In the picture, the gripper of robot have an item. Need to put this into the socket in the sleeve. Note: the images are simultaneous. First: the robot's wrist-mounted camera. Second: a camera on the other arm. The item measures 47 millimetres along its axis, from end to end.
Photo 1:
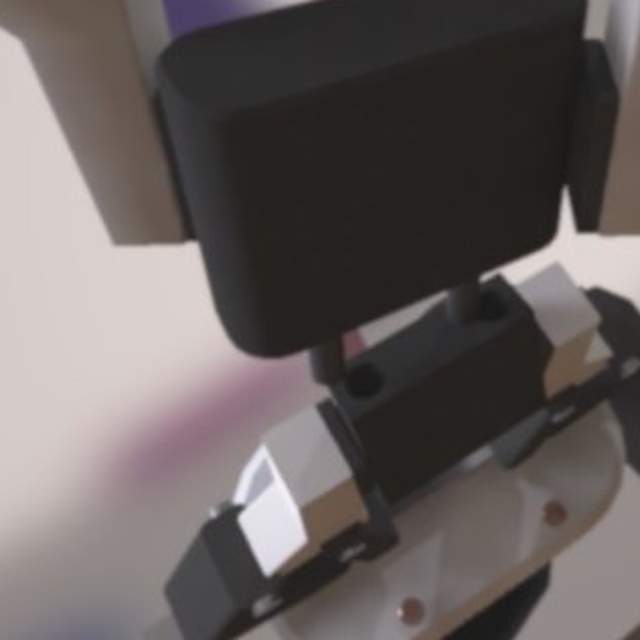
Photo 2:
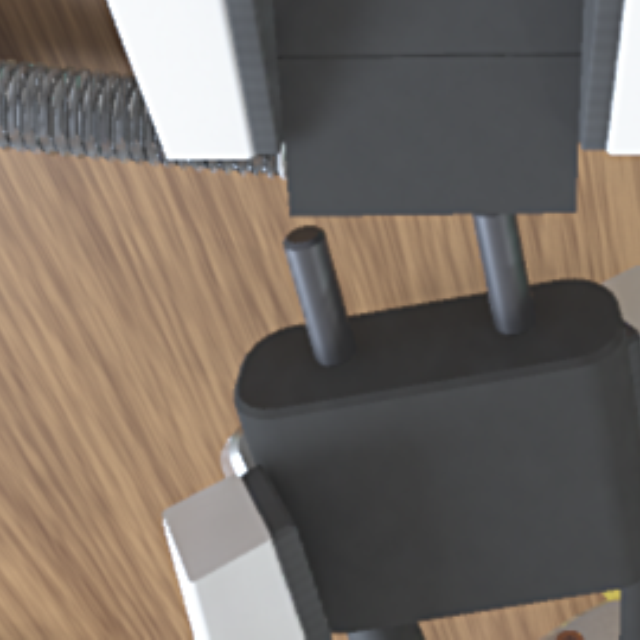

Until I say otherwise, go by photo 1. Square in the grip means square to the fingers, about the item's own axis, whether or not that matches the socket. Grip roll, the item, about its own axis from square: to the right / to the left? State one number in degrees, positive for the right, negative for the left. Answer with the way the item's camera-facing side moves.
28

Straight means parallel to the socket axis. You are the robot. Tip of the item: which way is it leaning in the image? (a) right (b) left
b

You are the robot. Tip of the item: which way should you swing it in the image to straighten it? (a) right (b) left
a

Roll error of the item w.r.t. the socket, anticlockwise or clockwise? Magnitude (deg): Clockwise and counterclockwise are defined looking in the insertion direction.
1 degree clockwise

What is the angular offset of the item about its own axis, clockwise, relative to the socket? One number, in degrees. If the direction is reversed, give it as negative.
1
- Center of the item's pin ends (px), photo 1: [398, 343]
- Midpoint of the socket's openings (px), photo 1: [429, 342]
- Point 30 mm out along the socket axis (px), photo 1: [380, 177]
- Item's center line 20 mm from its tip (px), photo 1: [393, 230]
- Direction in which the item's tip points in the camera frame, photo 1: [-0.02, 0.75, 0.66]
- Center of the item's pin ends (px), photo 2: [396, 217]
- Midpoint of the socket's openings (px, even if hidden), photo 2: [434, 194]
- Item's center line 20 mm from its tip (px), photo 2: [435, 378]
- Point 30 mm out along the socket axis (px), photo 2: [439, 439]
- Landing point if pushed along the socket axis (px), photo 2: [396, 199]
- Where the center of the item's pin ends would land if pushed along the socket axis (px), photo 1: [401, 352]

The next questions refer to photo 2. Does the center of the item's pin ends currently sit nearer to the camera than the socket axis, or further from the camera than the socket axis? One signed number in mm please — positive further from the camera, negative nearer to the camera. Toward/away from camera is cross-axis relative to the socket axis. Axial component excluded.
-0.6

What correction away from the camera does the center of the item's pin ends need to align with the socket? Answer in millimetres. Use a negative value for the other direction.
0.6
